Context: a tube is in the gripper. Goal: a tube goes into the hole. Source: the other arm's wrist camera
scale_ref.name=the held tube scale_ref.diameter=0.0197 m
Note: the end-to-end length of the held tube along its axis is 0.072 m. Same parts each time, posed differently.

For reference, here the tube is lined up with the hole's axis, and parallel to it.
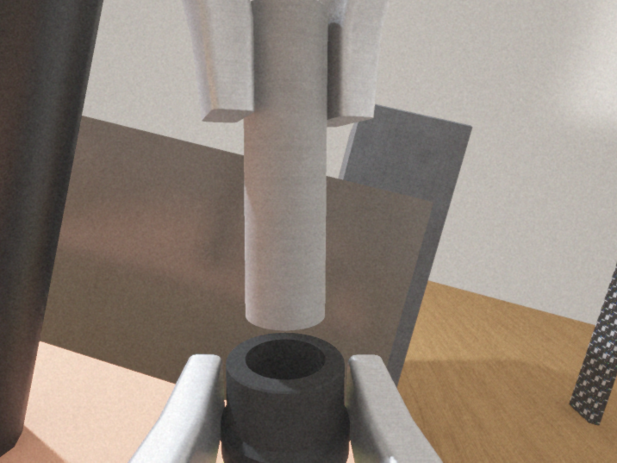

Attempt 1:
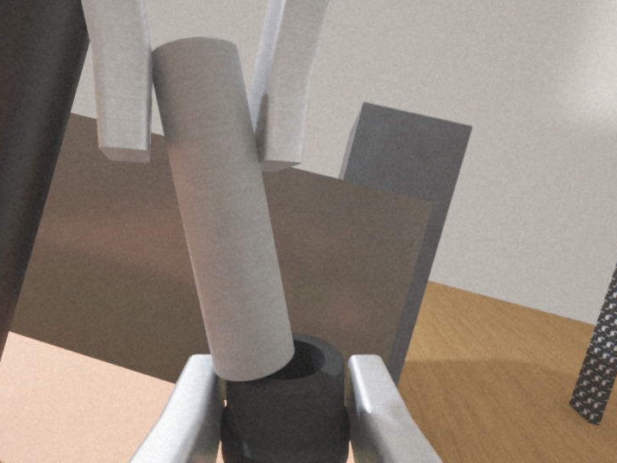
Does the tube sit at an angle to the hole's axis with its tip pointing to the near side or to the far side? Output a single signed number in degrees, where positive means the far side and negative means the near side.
1

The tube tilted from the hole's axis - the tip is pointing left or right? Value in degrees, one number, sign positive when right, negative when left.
10
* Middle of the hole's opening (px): [285, 357]
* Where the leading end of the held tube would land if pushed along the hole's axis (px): [254, 364]
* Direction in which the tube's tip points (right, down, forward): [0.18, 0.98, 0.11]
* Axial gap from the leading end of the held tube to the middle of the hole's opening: 1.9 mm

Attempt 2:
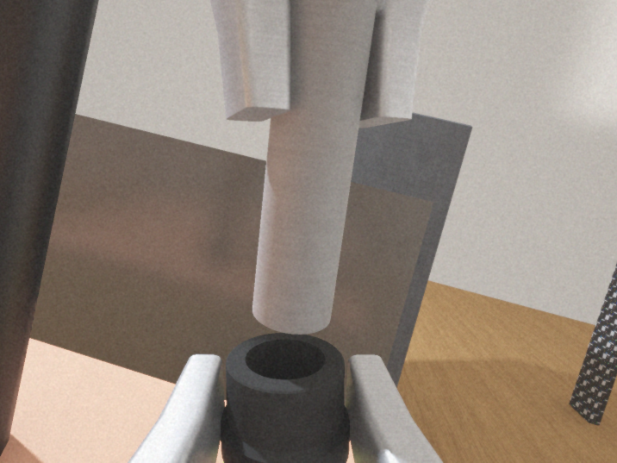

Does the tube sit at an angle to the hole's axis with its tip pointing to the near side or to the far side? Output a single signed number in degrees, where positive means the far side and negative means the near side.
7

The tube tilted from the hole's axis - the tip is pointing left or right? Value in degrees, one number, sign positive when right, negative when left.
-6
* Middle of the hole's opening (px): [285, 357]
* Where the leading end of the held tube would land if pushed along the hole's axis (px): [291, 355]
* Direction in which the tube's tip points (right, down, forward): [-0.11, 0.97, 0.22]
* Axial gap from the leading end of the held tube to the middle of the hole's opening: 11.4 mm

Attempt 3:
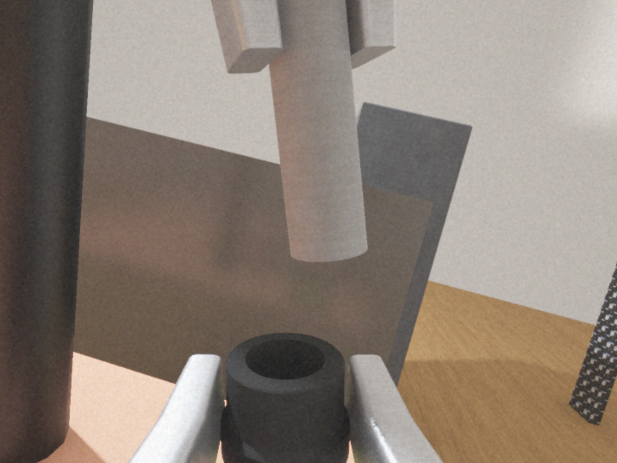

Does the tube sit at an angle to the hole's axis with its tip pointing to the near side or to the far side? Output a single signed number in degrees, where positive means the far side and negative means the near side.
2

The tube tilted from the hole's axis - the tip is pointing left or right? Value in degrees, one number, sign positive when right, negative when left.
6
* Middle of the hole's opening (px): [285, 357]
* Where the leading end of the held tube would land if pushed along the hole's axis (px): [327, 348]
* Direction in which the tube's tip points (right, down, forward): [0.11, 0.99, 0.12]
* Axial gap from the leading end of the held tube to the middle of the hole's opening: 26.2 mm

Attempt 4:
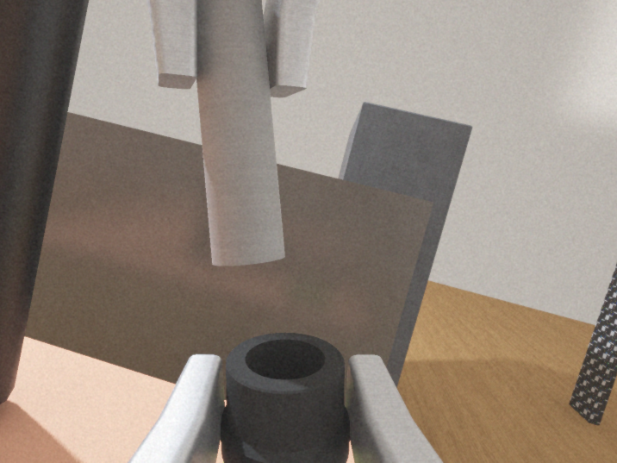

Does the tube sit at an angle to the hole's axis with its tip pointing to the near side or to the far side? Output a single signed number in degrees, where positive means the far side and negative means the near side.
-7

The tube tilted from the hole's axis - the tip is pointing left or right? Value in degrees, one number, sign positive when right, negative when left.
5
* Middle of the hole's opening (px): [285, 357]
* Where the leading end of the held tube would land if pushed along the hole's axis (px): [249, 339]
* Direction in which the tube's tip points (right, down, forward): [0.09, 1.00, -0.02]
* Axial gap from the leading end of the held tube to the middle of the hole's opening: 22.6 mm

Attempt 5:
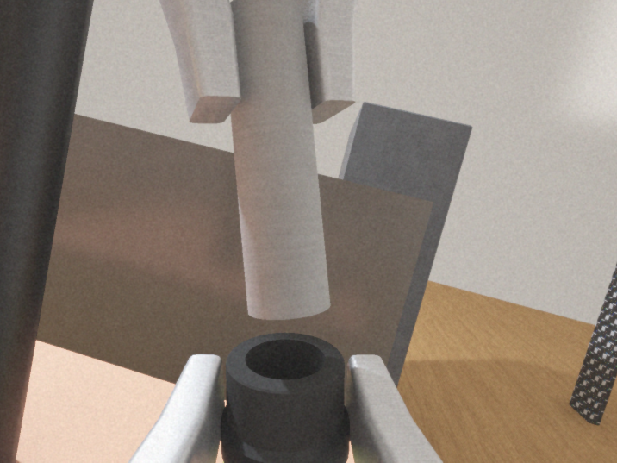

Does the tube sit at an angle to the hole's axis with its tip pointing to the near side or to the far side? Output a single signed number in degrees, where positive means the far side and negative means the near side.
-7

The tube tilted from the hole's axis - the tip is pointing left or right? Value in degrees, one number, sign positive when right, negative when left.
5
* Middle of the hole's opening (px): [285, 357]
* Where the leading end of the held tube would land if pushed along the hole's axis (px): [289, 363]
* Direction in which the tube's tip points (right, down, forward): [0.09, 1.00, -0.03]
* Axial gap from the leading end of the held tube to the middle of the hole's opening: 14.0 mm

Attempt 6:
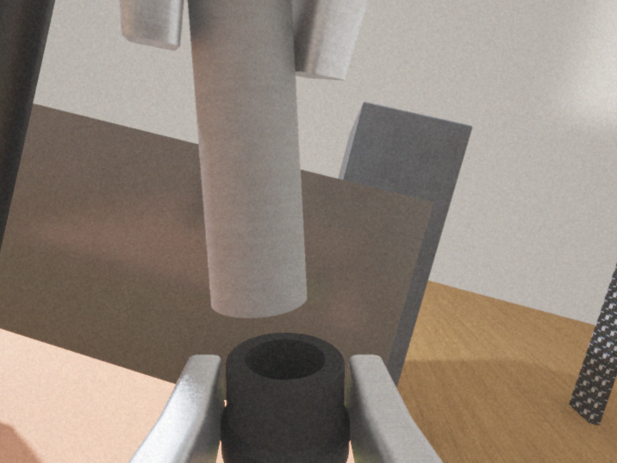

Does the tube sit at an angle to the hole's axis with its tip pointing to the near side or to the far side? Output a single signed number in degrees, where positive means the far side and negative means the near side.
0

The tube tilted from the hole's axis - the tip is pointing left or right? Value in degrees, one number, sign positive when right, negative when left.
3
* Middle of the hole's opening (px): [285, 357]
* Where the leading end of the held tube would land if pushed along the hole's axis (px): [260, 391]
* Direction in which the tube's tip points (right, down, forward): [0.06, 0.99, 0.10]
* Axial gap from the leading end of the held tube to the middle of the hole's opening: 20.3 mm
